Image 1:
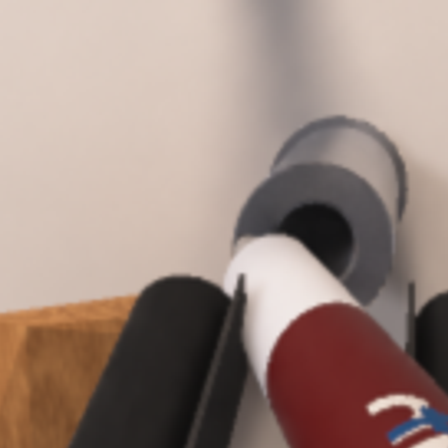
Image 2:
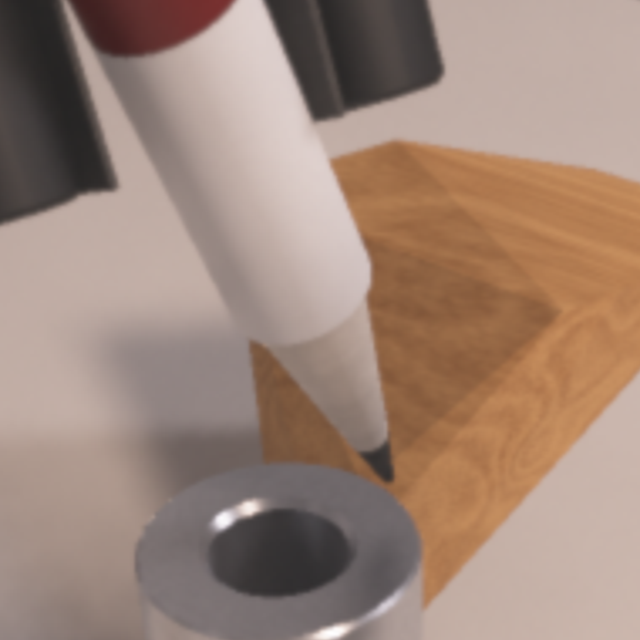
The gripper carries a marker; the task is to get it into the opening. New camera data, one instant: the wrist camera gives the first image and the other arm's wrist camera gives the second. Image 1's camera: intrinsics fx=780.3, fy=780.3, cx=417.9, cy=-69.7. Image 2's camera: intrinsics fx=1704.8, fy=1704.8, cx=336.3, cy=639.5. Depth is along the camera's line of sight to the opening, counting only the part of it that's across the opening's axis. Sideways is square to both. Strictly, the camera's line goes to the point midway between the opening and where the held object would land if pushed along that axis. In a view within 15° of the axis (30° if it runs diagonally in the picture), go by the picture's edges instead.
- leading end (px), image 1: (240, 238)
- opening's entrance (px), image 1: (313, 246)
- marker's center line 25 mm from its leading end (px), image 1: (272, 286)
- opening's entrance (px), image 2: (278, 545)
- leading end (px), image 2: (388, 479)
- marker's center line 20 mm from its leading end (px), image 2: (316, 323)
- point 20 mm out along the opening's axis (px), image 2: (263, 349)
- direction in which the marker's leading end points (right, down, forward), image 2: [0.31, 0.54, 0.78]
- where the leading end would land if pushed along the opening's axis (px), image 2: (389, 510)
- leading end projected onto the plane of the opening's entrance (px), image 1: (244, 232)
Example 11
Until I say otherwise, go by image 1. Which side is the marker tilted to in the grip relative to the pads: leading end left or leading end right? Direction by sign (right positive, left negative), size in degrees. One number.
-21
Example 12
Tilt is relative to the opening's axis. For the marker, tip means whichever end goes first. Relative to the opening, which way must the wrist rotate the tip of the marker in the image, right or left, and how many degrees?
Right, 17 degrees
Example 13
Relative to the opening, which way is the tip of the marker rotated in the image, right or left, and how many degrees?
Left, 17 degrees
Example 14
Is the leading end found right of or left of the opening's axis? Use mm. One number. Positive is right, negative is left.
-10.2
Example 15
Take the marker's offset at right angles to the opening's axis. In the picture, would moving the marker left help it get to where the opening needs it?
No
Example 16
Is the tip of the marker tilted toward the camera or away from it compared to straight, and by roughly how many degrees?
Away from the camera, 12°
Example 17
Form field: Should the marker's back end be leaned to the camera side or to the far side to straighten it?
The back end should be leaned 12° to the far side.
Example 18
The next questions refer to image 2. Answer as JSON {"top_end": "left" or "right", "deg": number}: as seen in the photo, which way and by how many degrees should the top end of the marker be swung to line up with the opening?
{"top_end": "right", "deg": 16}
